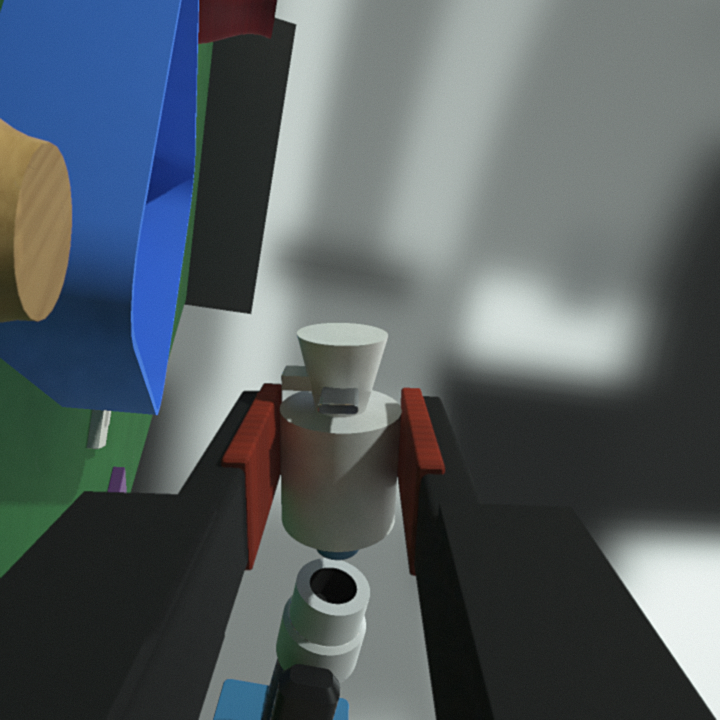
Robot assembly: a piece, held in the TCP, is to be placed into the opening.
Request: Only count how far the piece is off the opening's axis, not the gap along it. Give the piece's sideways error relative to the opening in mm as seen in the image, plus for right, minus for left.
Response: -1.5 mm
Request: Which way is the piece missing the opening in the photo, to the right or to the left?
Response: It's missing it to the left.
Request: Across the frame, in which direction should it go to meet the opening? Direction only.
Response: right
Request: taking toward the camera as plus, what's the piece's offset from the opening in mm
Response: -1.7 mm
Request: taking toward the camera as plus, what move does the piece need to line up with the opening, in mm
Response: +1.7 mm
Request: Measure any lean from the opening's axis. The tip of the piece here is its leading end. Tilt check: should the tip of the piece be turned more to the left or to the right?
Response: left
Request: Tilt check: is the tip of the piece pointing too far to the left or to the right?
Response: right
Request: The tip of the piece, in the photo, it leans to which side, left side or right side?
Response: right
